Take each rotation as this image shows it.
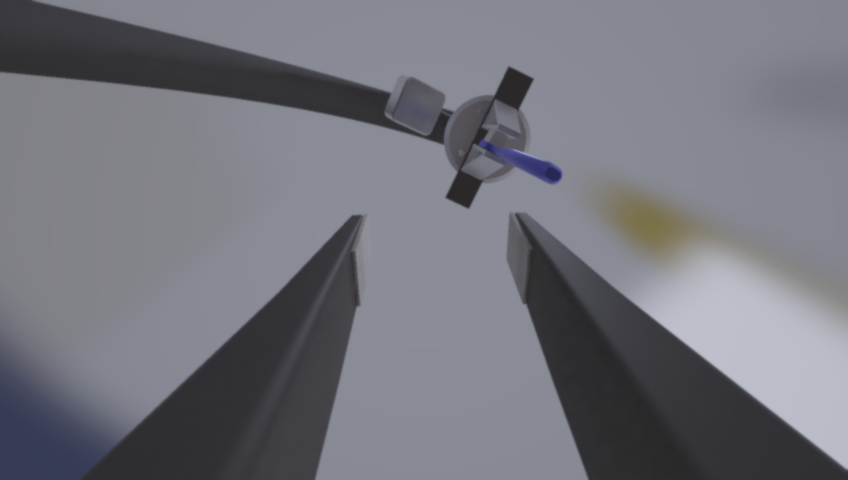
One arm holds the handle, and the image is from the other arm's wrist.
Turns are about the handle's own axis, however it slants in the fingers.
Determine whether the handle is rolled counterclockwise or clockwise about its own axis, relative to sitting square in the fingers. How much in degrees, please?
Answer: Clockwise, 6°
